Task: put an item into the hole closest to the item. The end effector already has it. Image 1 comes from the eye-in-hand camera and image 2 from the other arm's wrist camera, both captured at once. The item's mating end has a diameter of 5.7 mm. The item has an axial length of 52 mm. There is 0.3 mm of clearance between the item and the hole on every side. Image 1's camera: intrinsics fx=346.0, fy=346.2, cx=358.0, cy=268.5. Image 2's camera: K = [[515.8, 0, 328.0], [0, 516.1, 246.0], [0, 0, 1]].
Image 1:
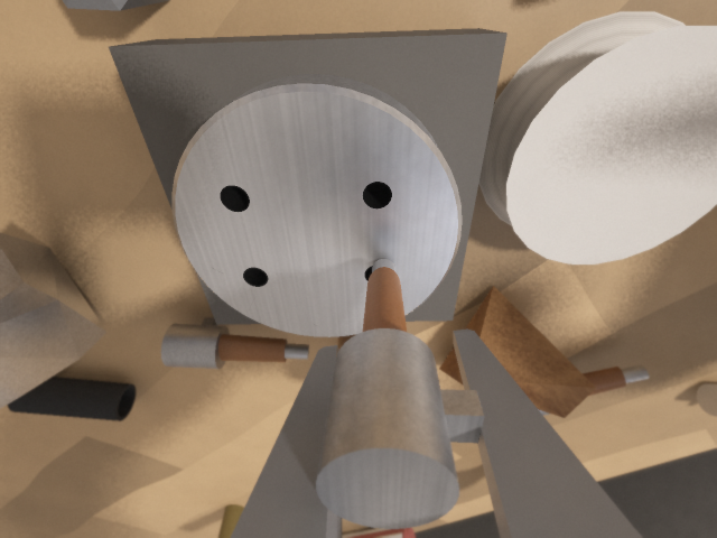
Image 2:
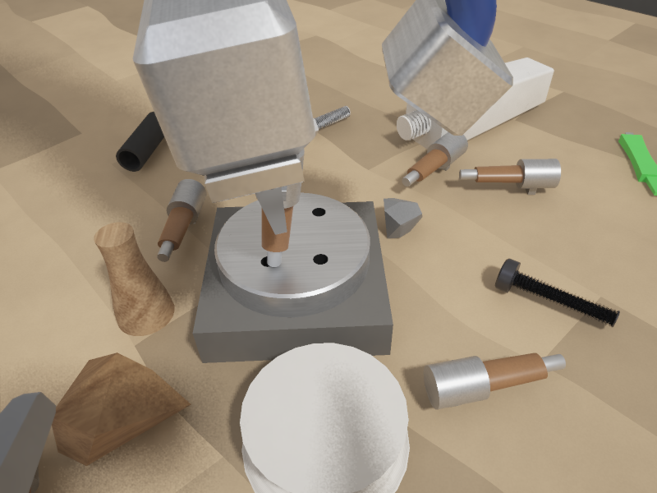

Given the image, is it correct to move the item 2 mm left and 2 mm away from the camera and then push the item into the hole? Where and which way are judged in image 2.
No. Swing the item's tail end 8° left, pivoting on its tip. Then make that move, and slide it straight in.
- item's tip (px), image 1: (383, 268)
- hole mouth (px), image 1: (377, 274)
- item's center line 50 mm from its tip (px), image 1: (386, 473)
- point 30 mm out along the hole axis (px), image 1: (383, 376)
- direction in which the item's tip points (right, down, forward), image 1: [0.06, -0.49, 0.87]
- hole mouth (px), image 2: (268, 261)
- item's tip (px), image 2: (274, 262)
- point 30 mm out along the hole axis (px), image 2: (260, 203)
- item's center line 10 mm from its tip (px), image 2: (275, 243)
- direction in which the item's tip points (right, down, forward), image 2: [-0.11, 0.76, 0.64]
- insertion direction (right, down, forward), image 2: [0.02, 0.73, 0.68]
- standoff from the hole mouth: 1 mm
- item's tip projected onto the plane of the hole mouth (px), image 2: (274, 263)
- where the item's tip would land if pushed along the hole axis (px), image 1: (383, 266)
